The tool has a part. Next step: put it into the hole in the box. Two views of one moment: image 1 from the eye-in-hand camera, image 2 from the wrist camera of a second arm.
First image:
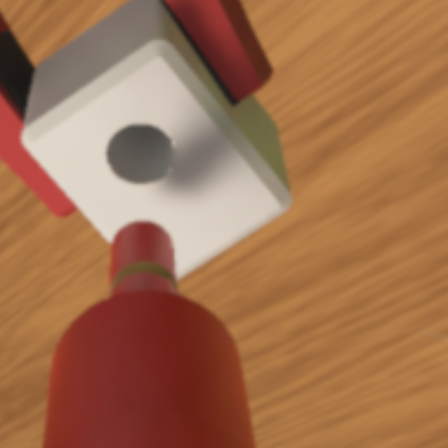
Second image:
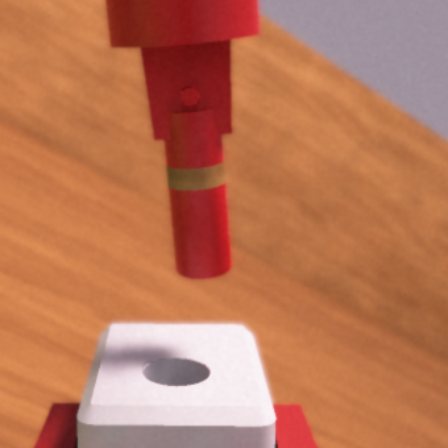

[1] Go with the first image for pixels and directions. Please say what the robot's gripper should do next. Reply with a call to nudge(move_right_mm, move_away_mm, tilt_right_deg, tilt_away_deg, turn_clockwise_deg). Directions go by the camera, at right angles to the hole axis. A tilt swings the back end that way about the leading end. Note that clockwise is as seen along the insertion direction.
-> nudge(-0.3, -5.6, -1, 7, 0)
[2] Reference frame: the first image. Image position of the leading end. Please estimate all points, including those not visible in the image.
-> [142, 248]
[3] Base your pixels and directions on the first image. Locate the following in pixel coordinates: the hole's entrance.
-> [140, 154]
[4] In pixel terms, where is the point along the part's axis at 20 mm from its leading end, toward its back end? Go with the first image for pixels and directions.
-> [145, 338]
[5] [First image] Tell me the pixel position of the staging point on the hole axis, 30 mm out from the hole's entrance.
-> [137, 306]
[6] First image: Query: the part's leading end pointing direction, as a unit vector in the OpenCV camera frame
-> [-0.03, -0.30, 0.95]
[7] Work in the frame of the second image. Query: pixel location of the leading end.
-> [203, 269]
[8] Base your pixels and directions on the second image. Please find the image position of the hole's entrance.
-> [176, 371]
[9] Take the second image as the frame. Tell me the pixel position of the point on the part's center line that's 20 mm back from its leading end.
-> [190, 102]
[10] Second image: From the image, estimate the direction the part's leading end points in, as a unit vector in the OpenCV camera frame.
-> [0.09, 0.97, 0.23]
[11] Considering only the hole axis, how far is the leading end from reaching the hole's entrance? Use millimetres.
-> 10.7 mm
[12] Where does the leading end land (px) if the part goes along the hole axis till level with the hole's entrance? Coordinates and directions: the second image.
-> [202, 355]
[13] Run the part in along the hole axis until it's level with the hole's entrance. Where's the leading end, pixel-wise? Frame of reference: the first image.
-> [142, 198]
